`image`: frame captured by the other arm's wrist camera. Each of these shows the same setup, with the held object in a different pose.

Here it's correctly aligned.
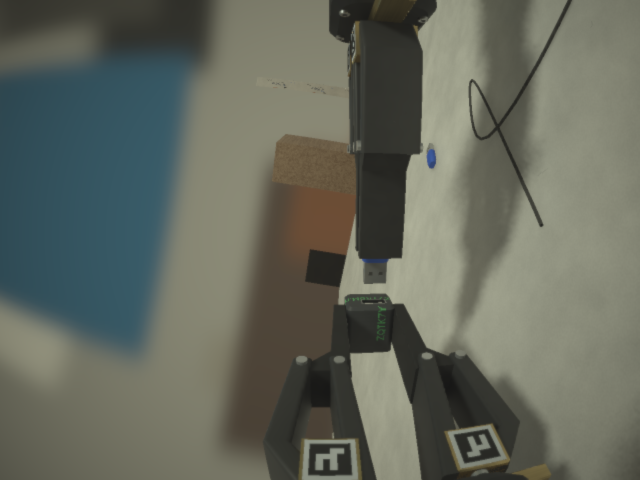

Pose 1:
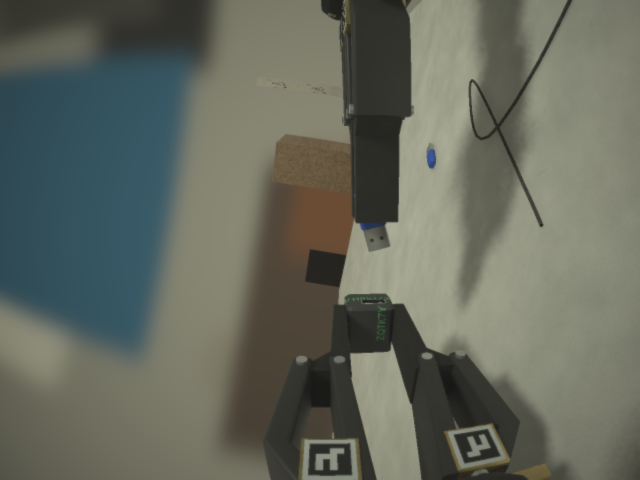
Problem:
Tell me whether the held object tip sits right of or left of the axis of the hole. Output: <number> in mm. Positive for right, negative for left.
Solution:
2
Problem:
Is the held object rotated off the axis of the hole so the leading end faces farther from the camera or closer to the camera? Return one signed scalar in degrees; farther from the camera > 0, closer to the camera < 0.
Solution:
-3.5
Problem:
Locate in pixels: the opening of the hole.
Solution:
x=373, y=301
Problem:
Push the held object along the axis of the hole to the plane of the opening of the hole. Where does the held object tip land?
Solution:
x=377, y=298

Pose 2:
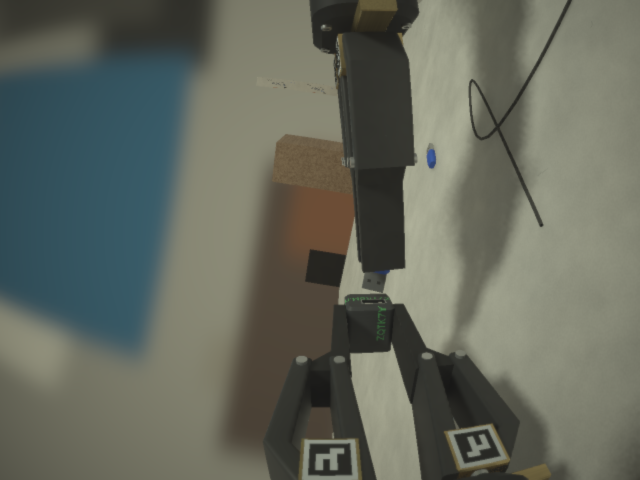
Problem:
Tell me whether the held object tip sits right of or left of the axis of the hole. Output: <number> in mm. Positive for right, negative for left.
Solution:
-1
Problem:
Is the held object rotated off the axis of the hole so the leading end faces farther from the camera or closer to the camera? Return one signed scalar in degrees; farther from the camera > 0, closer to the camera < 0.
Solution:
8.6
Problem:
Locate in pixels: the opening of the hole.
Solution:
x=373, y=301
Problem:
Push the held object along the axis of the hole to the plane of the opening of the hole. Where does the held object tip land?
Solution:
x=372, y=298

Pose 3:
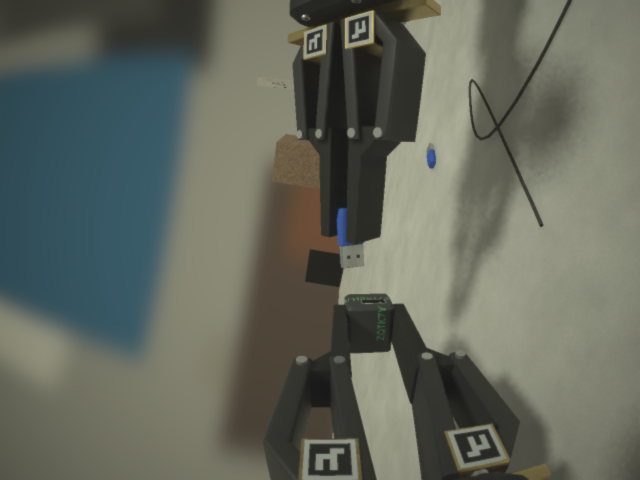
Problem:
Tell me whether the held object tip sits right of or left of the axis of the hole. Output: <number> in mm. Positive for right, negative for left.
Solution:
-12
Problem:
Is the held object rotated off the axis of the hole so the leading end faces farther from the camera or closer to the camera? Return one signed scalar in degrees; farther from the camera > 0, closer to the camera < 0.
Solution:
-7.2
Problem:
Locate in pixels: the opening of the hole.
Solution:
x=373, y=301
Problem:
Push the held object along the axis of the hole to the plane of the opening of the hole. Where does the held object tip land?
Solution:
x=351, y=298

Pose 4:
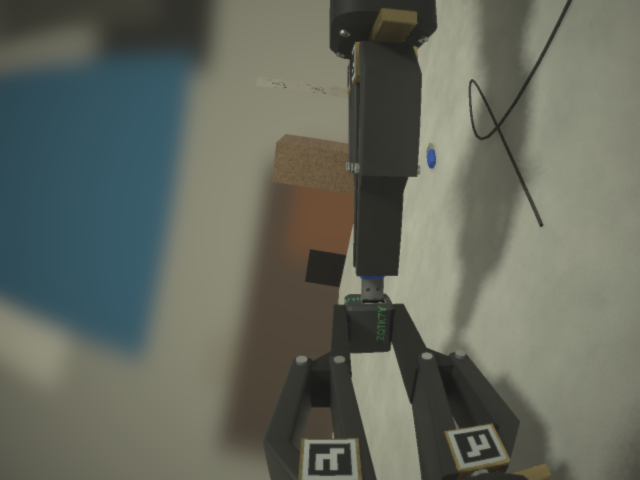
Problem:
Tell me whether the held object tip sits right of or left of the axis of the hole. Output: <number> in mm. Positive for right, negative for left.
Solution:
-1
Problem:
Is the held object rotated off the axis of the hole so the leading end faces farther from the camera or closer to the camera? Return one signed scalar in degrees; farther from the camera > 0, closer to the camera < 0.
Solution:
0.7
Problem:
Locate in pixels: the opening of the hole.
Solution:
x=373, y=301
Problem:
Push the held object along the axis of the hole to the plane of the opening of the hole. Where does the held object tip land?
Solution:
x=371, y=299

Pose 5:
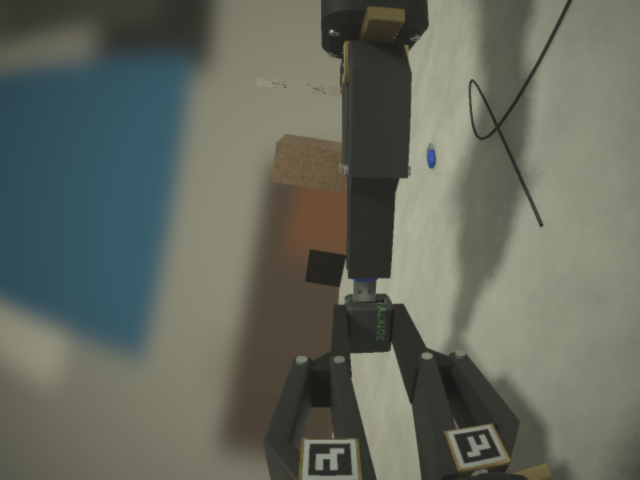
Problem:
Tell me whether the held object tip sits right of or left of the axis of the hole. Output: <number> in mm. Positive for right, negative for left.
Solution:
-5
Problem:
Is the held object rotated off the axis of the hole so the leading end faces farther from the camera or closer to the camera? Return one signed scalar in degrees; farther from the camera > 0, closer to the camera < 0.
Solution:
0.0
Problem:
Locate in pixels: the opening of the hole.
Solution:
x=373, y=301
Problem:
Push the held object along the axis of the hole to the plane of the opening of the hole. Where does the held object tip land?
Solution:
x=363, y=301

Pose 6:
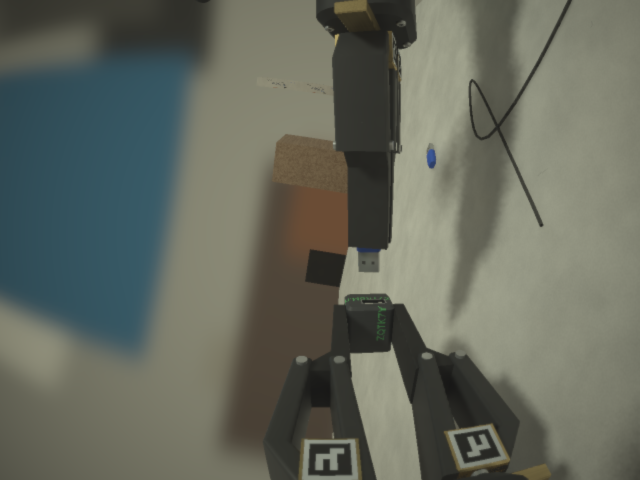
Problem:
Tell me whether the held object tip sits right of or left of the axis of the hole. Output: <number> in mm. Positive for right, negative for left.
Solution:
-3
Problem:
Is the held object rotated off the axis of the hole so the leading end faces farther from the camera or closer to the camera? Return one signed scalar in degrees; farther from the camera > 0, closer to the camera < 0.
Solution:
-2.5
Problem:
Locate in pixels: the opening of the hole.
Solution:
x=373, y=301
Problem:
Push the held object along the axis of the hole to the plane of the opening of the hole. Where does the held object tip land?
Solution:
x=368, y=291
